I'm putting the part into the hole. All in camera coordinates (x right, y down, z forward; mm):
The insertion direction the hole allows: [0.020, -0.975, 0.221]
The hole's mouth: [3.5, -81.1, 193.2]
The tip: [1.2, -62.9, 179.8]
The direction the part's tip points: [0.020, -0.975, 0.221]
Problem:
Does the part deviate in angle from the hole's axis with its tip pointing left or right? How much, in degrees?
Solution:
0°

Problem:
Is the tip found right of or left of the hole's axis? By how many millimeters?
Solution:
1.9 mm left

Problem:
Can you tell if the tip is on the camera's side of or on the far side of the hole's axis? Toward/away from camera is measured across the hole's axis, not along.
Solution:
Camera's side
